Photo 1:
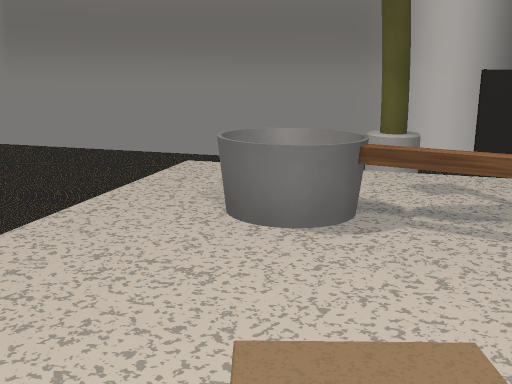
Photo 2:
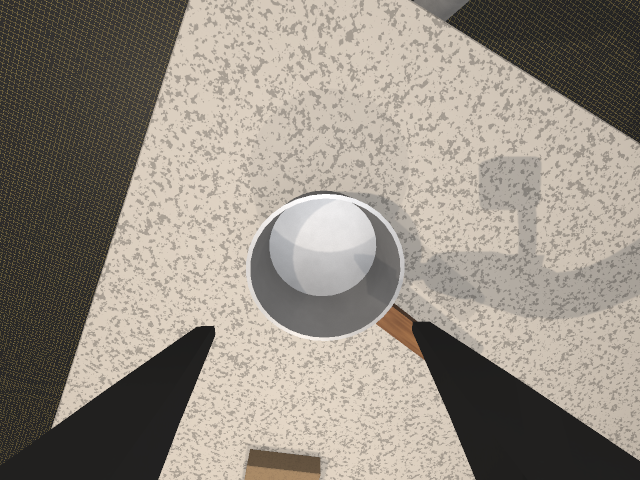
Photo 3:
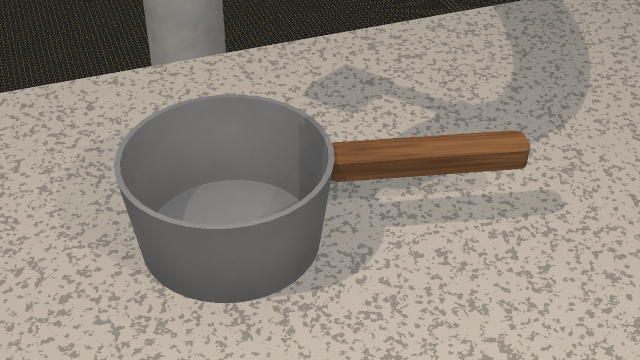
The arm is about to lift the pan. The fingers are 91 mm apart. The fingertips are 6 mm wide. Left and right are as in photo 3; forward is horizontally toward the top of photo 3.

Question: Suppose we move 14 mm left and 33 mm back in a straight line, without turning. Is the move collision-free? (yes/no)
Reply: yes
